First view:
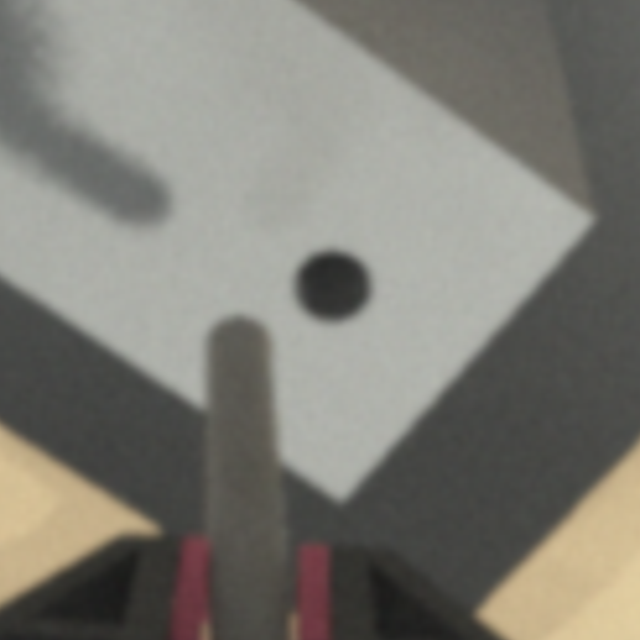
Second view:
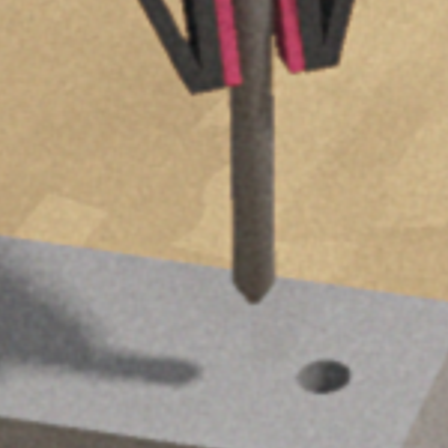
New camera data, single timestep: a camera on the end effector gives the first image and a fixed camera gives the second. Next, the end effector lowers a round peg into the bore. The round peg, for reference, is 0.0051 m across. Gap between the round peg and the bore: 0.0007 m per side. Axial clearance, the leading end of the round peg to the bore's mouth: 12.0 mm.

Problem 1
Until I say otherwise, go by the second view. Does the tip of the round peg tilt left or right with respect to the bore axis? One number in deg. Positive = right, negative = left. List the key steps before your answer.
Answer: Tip at (254, 301)
30 mm back along its center line: (251, 88)
If it were straight, that would be at (238, 94)
The difference has a component of 13.0 px right
At about 8.94 px/mm, that's 13.0 / 8.94 = 1.5 mm
Its back end leans asin(1.5 / 30) = 3° that way, so its tip points left
=> -3
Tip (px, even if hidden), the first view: (238, 327)
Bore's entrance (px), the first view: (332, 286)
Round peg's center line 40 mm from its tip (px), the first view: (249, 624)
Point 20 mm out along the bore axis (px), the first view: (331, 411)
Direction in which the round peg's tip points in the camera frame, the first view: [-0.02, -0.44, 0.90]
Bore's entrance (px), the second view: (324, 376)
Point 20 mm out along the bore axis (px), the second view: (315, 244)
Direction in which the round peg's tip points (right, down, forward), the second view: [-0.10, 0.85, 0.51]
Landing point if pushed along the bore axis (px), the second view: (260, 379)
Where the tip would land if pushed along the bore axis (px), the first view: (244, 257)
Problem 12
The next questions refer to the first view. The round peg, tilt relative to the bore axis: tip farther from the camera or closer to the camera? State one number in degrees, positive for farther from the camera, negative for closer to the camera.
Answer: 2
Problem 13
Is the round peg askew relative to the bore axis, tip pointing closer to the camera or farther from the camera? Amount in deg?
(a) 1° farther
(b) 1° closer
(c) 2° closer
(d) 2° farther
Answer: d
